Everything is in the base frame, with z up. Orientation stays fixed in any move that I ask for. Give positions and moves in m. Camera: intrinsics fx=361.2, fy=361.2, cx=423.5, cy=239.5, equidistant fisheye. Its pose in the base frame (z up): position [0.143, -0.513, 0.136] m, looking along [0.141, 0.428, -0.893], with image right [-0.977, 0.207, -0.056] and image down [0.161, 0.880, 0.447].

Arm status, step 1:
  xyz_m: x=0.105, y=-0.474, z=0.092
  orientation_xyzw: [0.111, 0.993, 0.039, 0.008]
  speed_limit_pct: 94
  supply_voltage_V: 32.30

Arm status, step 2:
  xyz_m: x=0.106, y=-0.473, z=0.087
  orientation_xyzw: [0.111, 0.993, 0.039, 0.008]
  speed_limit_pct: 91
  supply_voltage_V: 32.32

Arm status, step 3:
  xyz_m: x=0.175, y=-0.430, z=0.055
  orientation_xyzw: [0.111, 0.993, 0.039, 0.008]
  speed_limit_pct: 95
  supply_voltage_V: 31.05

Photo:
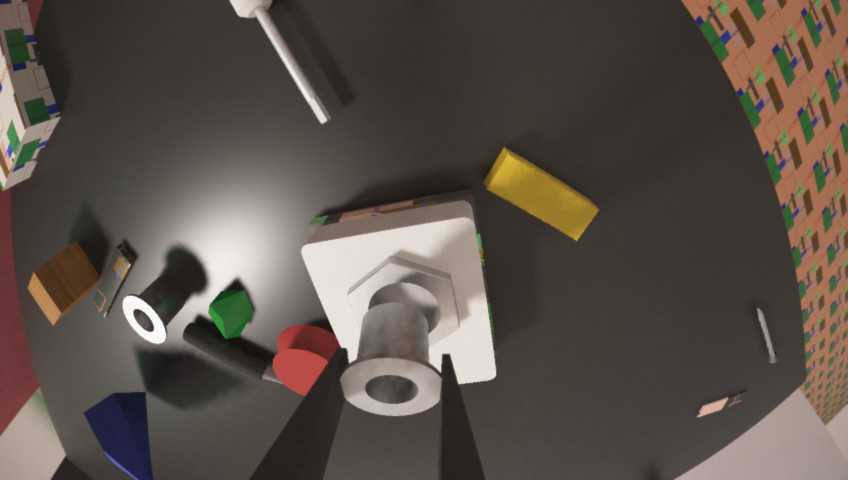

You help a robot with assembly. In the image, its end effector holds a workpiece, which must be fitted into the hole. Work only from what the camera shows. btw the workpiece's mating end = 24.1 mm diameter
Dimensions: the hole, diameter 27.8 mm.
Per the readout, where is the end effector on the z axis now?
0.055
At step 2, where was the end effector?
x=0.106, y=-0.473, z=0.087
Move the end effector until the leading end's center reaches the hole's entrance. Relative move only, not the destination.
x=-0.003, y=0.001, z=-0.008
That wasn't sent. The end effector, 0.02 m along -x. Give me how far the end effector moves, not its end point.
x=-0.020, y=0.000, z=0.000
